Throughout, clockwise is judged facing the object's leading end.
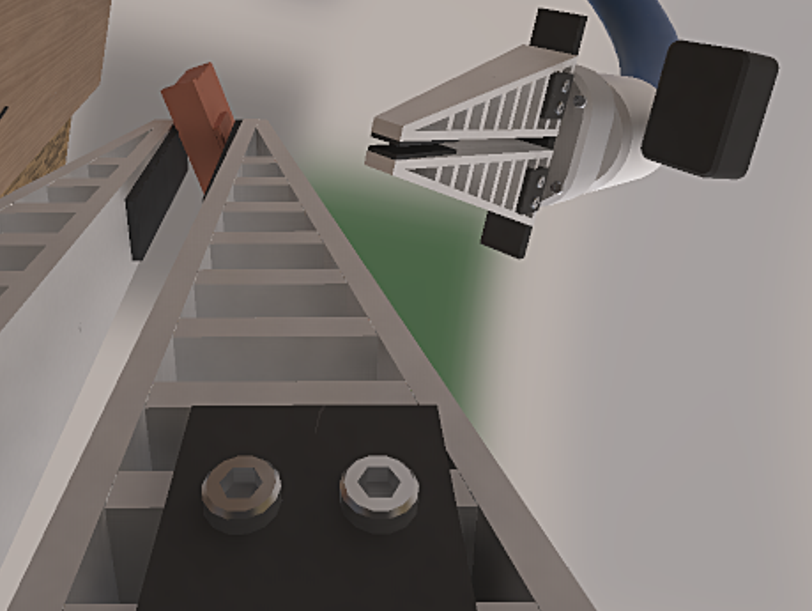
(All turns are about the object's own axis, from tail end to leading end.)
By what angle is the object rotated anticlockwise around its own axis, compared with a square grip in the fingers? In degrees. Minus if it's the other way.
-18
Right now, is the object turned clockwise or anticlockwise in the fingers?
Clockwise
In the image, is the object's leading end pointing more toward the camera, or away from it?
Away
